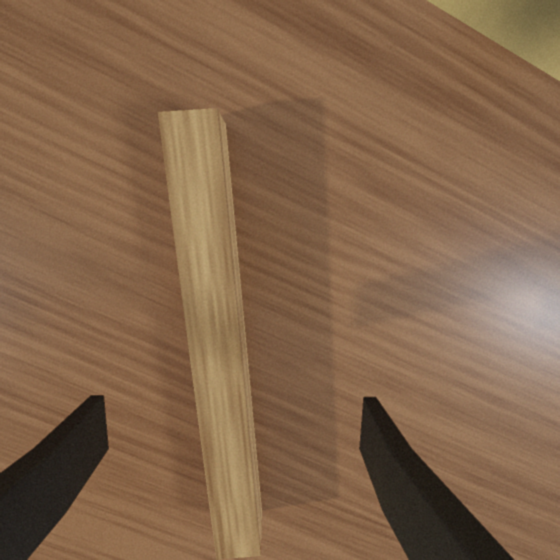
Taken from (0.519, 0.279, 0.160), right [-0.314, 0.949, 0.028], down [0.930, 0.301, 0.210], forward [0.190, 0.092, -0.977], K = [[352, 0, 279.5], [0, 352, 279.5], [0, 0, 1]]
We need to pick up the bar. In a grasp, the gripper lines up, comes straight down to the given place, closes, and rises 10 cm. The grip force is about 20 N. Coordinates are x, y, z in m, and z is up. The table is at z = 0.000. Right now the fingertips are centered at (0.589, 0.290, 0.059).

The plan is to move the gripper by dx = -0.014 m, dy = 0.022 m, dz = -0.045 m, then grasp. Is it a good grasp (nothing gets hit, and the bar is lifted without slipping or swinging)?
No.

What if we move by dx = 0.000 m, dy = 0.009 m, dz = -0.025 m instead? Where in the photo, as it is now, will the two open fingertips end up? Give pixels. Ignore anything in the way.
(158, 390) and (366, 391)
